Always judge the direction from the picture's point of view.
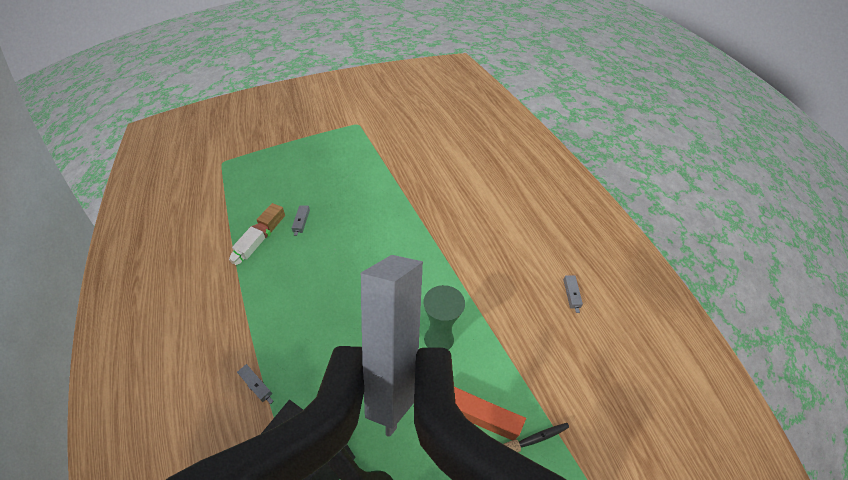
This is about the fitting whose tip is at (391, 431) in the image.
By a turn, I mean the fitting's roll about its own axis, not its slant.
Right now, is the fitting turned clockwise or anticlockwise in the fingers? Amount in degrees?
clockwise, 25°
